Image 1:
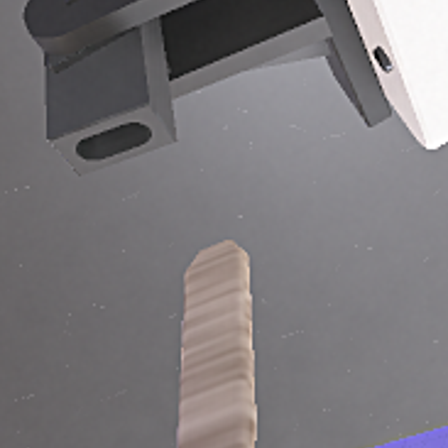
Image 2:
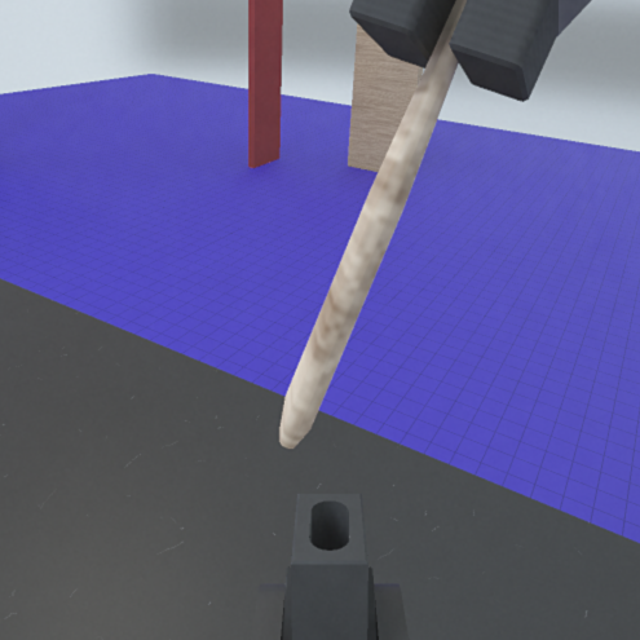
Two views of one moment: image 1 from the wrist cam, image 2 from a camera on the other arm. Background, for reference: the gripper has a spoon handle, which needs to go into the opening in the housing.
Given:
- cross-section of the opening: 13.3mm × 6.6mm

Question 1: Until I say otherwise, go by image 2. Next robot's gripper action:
Tilt the spoon handle's tail end 22° left, pivoting on its leading end. Turn it 5° clockwise, as seen from its tail end. Shift the spoon handle 6.4 mm right and 12.7 mm away from the camera. Then slide it straight in.
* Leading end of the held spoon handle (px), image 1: x=216, y=250
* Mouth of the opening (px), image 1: x=113, y=141
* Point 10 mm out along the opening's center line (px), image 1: x=117, y=190
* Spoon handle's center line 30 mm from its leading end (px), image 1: x=216, y=398
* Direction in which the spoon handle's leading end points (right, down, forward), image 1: [0.00, -0.45, 0.89]
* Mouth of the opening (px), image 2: x=329, y=524
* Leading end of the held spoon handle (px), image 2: x=287, y=436
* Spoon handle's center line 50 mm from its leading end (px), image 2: x=430, y=92
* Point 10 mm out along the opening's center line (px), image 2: x=329, y=469
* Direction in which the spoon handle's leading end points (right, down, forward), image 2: [-0.37, 0.91, 0.17]
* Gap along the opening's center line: 22.6 mm
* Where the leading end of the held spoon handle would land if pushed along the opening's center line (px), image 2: x=289, y=579
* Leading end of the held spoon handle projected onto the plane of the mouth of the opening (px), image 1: x=197, y=135

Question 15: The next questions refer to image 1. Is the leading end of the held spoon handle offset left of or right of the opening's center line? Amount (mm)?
Right, 14.1 mm

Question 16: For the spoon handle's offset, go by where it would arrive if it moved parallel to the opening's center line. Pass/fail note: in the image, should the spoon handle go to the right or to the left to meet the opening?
To the left
